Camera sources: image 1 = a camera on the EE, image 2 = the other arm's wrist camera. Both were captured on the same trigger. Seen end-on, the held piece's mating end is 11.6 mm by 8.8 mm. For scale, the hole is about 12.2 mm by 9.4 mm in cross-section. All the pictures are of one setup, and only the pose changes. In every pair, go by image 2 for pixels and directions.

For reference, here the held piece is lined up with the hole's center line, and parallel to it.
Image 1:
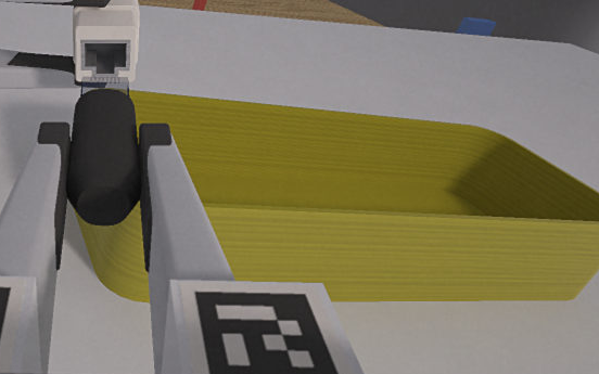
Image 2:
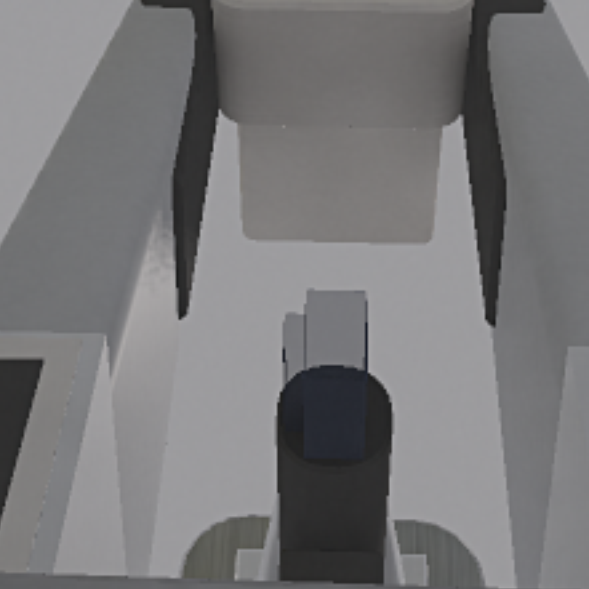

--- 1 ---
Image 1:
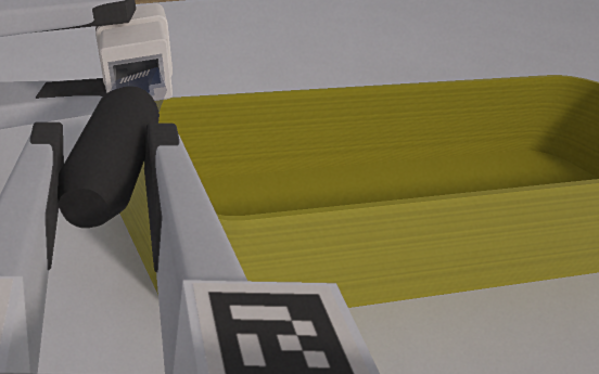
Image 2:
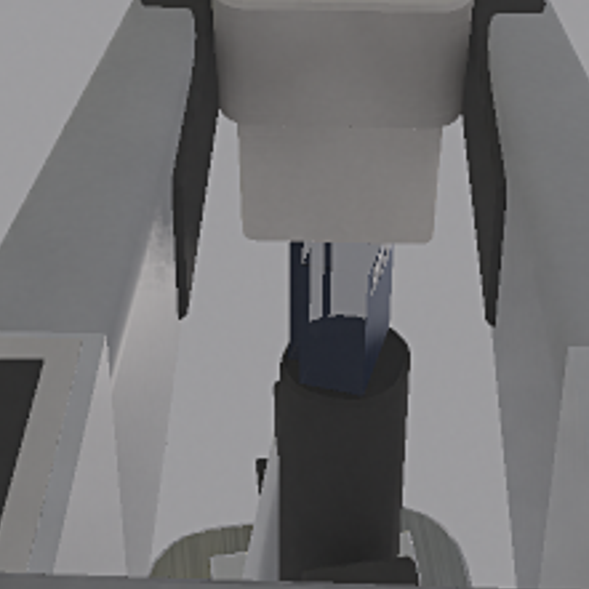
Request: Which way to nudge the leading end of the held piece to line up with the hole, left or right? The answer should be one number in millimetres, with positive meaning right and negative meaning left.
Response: -1

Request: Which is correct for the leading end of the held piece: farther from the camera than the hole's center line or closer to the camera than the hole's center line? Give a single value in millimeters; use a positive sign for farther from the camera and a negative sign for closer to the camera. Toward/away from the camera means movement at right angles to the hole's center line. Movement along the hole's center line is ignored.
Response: 1

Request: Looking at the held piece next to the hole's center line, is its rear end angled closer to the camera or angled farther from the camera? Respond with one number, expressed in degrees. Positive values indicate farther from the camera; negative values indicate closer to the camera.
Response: -14
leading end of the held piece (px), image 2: (349, 236)

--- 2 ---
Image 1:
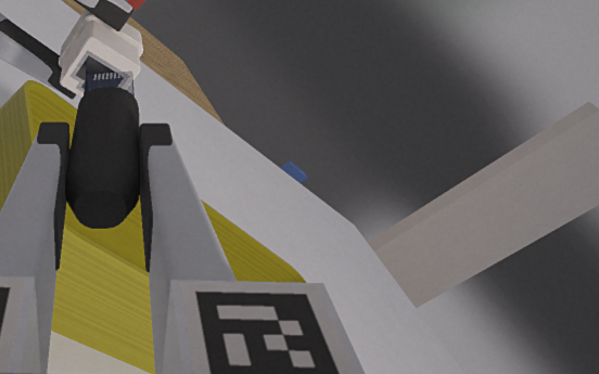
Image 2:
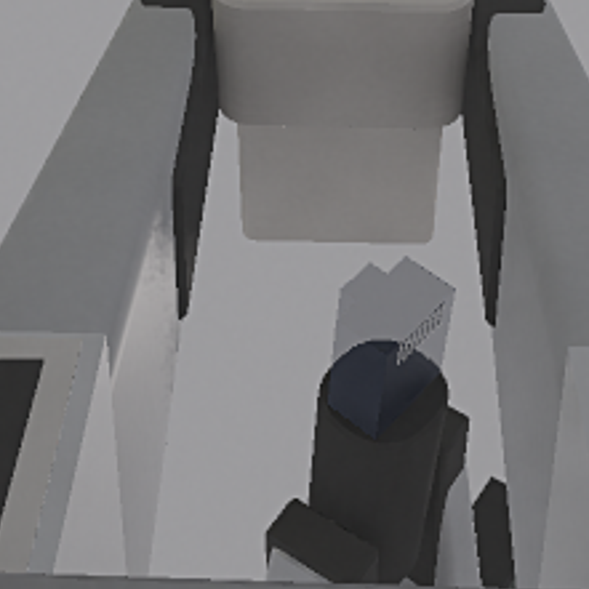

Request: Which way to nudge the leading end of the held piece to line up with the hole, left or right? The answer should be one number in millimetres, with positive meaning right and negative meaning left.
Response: -6

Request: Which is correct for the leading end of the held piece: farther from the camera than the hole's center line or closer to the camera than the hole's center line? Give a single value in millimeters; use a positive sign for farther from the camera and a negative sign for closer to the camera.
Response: 0

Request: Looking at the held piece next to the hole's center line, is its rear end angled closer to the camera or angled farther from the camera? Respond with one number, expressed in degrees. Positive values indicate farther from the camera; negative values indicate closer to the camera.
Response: -1
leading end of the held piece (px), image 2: (396, 302)
